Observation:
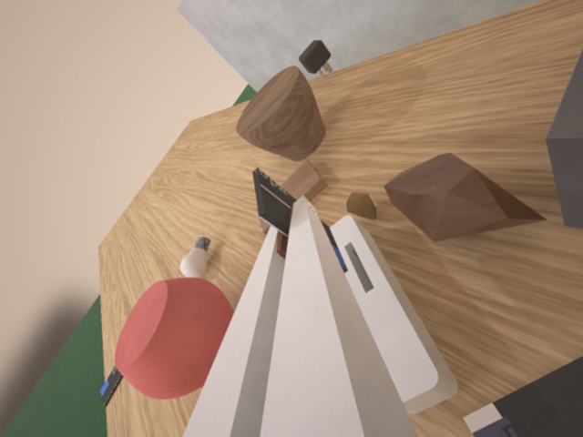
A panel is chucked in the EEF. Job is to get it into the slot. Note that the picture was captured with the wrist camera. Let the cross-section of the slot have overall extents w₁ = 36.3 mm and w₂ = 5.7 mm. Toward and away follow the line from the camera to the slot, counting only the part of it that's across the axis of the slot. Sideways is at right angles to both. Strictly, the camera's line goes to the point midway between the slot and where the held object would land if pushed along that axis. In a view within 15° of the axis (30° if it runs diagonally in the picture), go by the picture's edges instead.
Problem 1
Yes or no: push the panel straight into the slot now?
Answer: Yes. It's lined up and straight, so guide it straight in.
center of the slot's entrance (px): (357, 265)
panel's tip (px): (335, 248)
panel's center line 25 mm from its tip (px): (306, 226)
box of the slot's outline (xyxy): [344, 241, 374, 293]
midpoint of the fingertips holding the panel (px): (293, 212)
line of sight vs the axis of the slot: 39°
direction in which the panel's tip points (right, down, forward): [0.64, 0.51, 0.57]
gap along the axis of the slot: 23.1 mm
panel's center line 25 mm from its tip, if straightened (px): (306, 226)
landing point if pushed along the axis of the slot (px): (357, 265)
